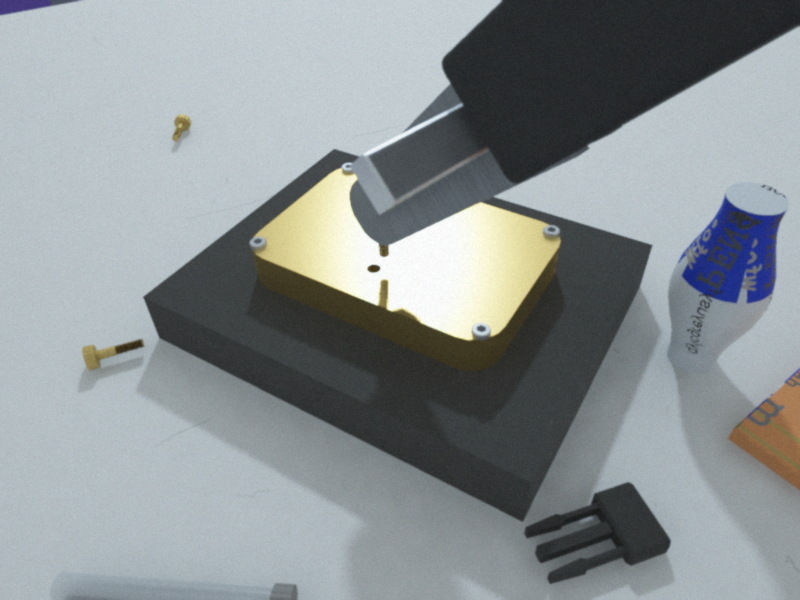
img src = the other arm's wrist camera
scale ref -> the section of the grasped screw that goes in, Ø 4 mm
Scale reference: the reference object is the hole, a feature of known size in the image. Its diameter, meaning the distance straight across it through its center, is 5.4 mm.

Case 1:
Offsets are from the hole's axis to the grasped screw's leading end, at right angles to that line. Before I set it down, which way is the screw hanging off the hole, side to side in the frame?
Right

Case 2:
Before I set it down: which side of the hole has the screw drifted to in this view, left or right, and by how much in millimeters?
Right, 4.1 millimeters
